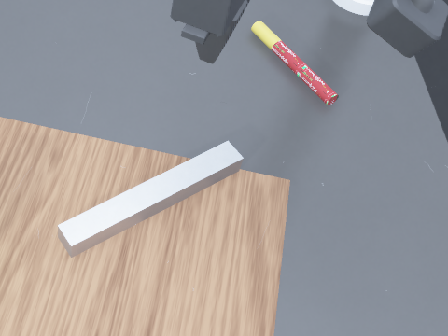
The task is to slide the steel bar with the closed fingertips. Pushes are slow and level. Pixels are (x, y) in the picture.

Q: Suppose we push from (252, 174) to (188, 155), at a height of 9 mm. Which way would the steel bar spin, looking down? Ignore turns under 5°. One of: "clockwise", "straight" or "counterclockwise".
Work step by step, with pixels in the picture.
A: In the picture, it goes mostly left.
The center of mass is at (152, 196).
The push's line passes above the center of mass.
Pushing left, above the center of mass, turns it counterclockwise.
Answer: counterclockwise
